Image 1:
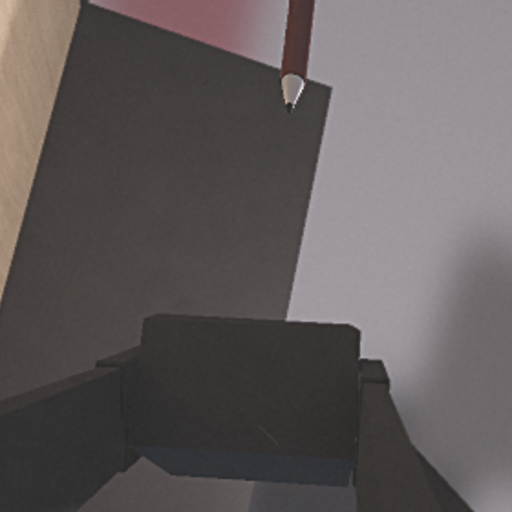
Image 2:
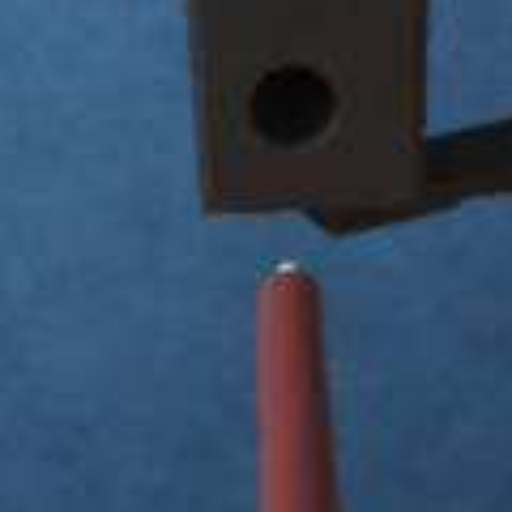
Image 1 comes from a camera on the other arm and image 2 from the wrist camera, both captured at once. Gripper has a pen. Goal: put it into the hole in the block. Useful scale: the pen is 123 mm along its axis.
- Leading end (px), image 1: (289, 113)
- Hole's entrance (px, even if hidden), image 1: (247, 349)
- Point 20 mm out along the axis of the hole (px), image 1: (255, 274)
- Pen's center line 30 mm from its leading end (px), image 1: (300, 17)
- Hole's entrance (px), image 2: (293, 108)
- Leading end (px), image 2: (288, 263)
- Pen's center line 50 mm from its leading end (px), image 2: (299, 494)
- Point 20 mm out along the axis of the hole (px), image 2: (294, 153)
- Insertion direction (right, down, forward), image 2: [0.02, -0.55, 0.84]
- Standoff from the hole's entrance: 68 mm
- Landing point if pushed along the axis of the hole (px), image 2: (289, 79)
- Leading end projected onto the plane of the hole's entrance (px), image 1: (267, 351)

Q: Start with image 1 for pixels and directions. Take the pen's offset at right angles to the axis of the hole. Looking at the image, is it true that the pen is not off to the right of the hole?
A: No

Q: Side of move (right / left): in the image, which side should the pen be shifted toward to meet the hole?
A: Left
